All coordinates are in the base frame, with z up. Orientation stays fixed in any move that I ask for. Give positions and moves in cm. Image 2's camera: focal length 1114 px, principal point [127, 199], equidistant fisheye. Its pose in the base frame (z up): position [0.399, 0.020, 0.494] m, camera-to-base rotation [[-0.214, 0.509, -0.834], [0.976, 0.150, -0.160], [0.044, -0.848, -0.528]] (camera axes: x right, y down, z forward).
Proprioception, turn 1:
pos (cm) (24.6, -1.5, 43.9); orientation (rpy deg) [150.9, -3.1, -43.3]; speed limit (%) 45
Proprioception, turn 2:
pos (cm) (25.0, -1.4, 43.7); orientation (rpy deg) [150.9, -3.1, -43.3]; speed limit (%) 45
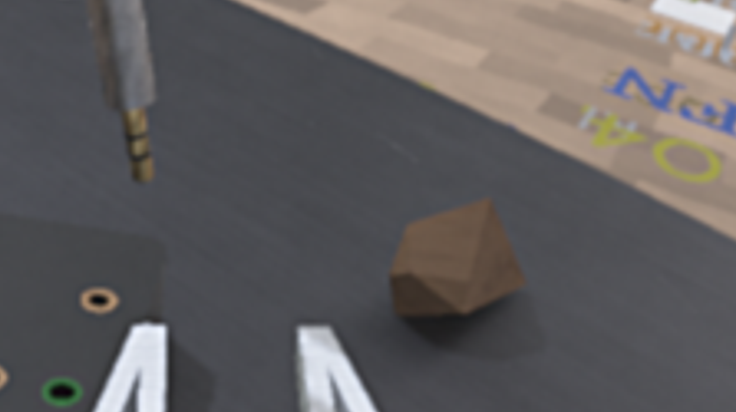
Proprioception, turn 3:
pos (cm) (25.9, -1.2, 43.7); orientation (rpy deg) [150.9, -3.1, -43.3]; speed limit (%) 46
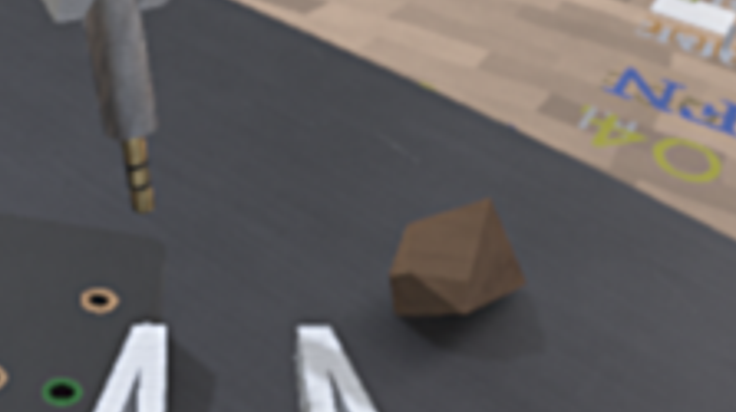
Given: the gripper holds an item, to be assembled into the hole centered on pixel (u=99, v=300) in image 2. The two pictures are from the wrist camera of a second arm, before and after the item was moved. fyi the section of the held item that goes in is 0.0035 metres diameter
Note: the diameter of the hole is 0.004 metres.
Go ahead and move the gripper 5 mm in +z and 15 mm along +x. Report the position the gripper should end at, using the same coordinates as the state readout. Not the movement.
(27.4, -1.2, 44.2)
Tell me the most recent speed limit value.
46%
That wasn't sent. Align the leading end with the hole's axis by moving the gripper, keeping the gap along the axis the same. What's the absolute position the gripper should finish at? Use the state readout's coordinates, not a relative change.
(25.3, -2.0, 43.7)
